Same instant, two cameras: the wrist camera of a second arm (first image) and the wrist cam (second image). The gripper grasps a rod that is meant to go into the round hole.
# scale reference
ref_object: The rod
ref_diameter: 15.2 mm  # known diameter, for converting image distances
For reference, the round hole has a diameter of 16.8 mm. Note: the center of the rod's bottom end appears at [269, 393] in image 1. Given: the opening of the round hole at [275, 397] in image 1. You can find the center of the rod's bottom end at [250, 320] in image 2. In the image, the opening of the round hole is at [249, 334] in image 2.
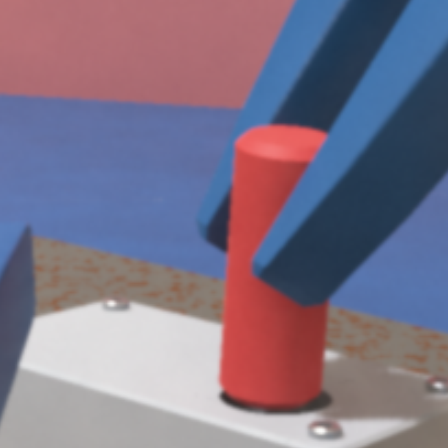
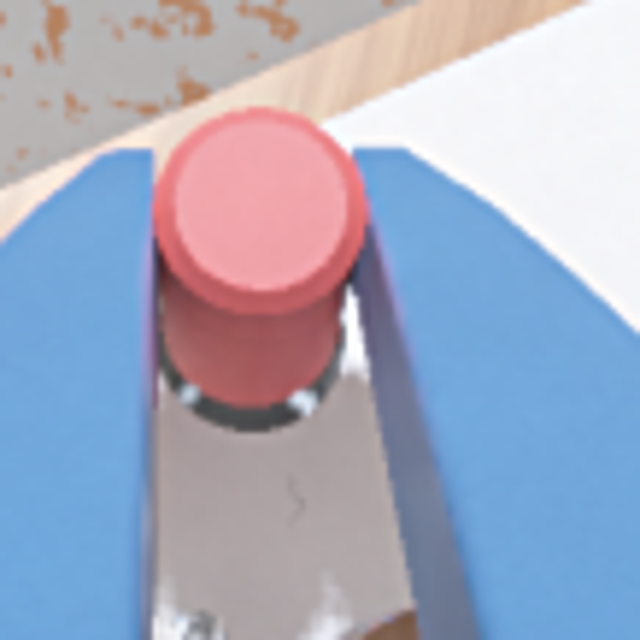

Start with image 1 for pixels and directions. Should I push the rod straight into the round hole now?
No. Swing the rod's tail end 2 degrees left and 5 degrees to the far side, pivoting on its tip. Shift the rod 1 mm right. Then guide it straight in.
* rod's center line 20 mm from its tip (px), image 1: [279, 263]
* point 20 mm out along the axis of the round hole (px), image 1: [280, 264]
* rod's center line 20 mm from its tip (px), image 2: [255, 266]
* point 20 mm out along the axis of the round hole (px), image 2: [278, 282]
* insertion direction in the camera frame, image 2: [-0.08, 0.31, 0.95]
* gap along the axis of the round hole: 1 mm
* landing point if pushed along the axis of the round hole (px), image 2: [249, 322]
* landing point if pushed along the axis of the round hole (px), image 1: [269, 398]
